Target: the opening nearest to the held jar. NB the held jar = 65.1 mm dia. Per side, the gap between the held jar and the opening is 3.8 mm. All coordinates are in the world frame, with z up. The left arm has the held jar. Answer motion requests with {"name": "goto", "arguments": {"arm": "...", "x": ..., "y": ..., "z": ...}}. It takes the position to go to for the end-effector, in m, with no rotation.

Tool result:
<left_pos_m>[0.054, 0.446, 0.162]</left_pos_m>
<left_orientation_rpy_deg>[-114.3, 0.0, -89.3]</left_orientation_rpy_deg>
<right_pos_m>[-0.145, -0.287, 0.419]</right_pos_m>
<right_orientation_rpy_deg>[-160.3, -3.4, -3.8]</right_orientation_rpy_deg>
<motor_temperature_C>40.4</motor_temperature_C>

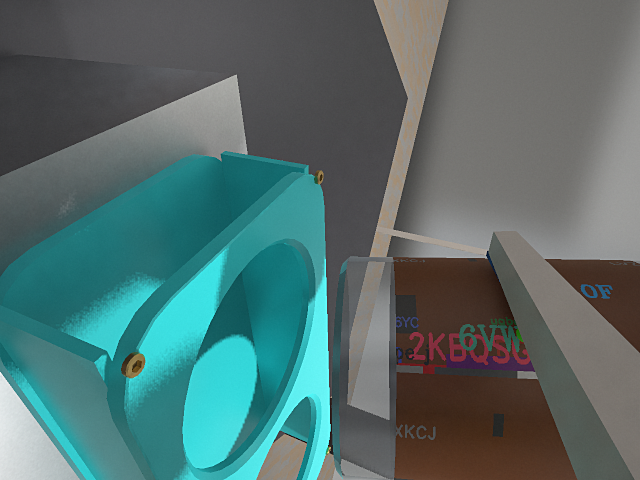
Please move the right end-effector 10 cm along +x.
{"name": "goto", "arguments": {"arm": "right", "x": -0.045, "y": -0.287, "z": 0.419}}
